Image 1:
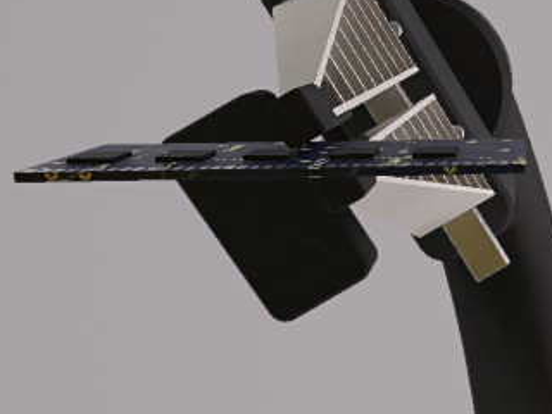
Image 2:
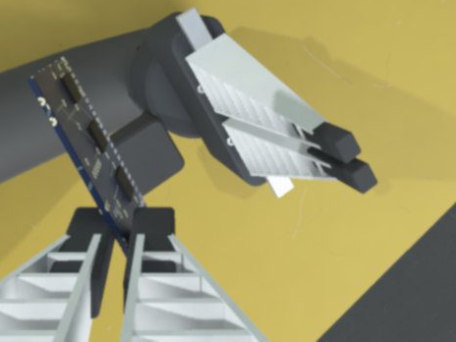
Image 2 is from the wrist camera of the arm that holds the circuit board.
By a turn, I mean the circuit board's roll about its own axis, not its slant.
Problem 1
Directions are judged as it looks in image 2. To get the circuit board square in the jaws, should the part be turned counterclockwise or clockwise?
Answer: Clockwise

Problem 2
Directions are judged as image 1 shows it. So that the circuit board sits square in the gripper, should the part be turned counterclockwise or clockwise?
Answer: Counterclockwise

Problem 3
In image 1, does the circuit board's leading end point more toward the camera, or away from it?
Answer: Toward

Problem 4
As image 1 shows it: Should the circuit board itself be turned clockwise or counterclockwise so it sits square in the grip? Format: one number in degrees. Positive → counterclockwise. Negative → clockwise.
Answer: 29
